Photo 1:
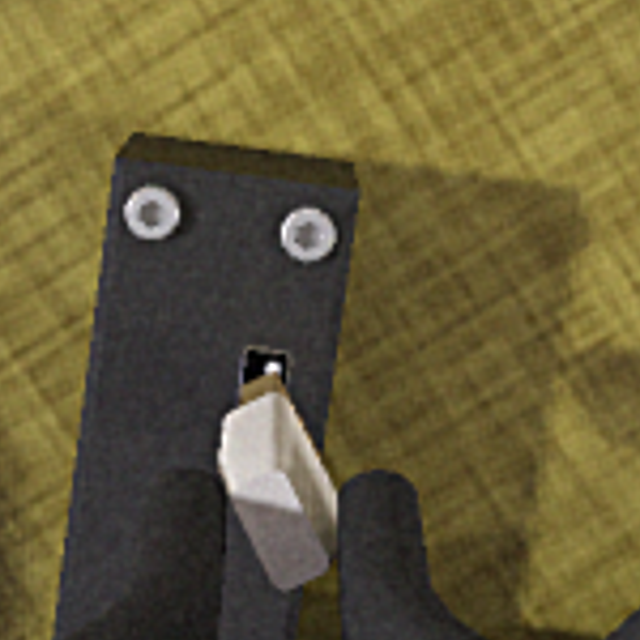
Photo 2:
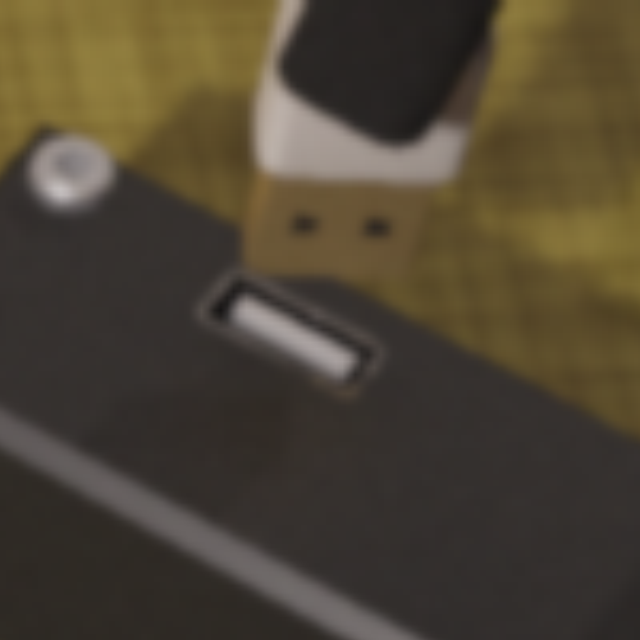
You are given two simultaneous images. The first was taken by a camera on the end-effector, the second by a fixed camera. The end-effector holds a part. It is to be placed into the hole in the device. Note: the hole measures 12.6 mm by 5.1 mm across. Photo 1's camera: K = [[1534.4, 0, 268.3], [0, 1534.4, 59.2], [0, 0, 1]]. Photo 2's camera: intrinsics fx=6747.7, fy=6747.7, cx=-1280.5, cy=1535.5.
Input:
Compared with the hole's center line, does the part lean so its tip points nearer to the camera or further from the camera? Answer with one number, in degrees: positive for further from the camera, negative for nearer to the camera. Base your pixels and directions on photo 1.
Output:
0
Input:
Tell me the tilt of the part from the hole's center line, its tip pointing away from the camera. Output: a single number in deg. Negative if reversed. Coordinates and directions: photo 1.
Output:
0
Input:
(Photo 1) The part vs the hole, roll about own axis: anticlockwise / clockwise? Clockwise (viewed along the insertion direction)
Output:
anticlockwise
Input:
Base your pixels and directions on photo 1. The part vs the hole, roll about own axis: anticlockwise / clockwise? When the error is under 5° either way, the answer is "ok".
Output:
anticlockwise
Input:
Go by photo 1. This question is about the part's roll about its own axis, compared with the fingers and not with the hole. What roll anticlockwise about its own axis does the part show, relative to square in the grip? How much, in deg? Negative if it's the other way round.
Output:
27
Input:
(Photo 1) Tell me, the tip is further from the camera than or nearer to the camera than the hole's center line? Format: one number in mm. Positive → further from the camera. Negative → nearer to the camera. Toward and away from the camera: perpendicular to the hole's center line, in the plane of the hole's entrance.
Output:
0
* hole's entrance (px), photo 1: [260, 403]
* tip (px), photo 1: [281, 423]
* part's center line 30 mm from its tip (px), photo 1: [279, 527]
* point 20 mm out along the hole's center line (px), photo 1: [257, 463]
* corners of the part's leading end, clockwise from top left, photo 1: [240, 386], [275, 369], [322, 461], [287, 477]
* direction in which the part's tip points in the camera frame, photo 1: [0.01, -0.09, 1.00]
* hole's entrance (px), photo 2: [291, 332]
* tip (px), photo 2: [324, 255]
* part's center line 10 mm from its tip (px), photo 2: [351, 162]
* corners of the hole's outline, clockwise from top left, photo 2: [237, 273], [381, 351], [346, 392], [201, 314]
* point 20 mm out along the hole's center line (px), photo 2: [342, 147]
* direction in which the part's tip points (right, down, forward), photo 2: [0.01, 0.52, 0.86]
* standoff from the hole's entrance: 6 mm
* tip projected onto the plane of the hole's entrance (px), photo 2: [309, 312]
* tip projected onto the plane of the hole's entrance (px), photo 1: [281, 406]
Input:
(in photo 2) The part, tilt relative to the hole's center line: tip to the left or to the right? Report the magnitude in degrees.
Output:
0°
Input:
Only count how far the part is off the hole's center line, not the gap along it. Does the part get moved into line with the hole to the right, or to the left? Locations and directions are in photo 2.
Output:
left
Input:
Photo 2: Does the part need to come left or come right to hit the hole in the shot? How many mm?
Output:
Left, 1 mm
